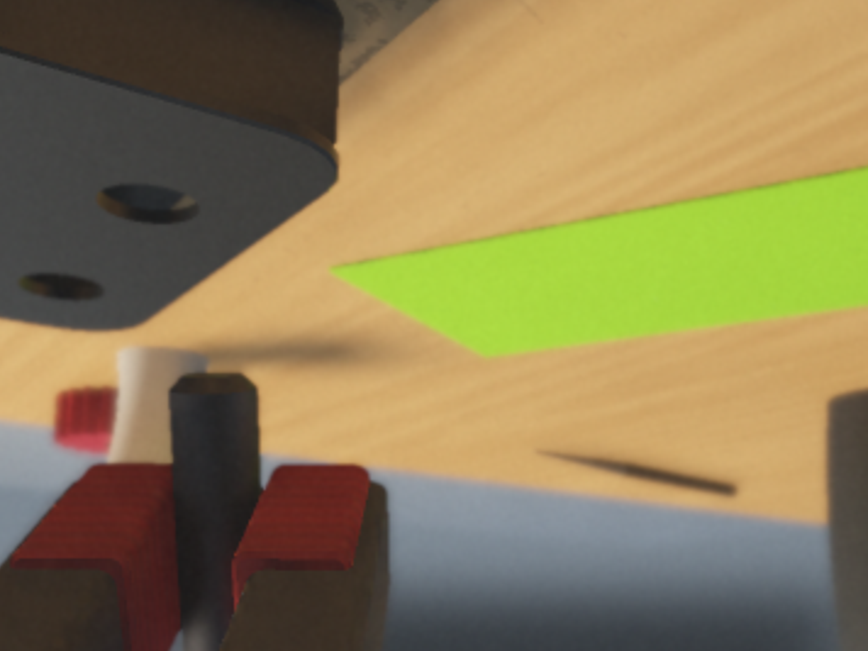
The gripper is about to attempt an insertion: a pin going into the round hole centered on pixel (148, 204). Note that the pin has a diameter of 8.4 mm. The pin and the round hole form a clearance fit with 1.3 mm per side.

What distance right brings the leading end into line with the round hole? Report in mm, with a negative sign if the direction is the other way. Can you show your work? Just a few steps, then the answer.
Leading end at [212, 374], round hole at [148, 204]
Gap along the axis ≈ 22.9 mm
Pushed straight in, it lands at [223, 147]
Its miss has a component of 71.8 px right
Scale that way ≈ 10.0 px/mm
Offset = 71.8 / 10.0 = 7.2 mm
Answer: -7.2

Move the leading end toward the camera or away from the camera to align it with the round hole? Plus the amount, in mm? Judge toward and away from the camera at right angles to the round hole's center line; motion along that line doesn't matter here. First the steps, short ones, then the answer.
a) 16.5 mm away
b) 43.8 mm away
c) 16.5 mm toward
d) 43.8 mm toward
Leading end at [212, 374], round hole at [148, 204]
Gap along the axis ≈ 22.9 mm
Pushed straight in, it lands at [223, 147]
Its miss has a component of 65.3 px toward the camera
Scale that way ≈ 3.96 px/mm
Offset = 65.3 / 3.96 = 16.5 mm
Answer: a

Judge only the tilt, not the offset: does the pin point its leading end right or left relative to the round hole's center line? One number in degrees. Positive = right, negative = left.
-6

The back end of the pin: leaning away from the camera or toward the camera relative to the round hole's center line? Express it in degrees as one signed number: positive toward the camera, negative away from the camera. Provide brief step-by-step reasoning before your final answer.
If it were straight, the pin would be seen about 76° from end-on
It's seen about 96° from end-on
Its back end leans 96 - 76 = 20° away from the camera, so its leading end points toward the camera
Answer: -20
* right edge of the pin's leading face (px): [244, 373]
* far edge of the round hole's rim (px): [148, 223]
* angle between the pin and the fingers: 80°
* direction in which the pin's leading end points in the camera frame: [-0.01, -0.98, -0.19]
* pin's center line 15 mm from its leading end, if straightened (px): [205, 533]
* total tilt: 22°
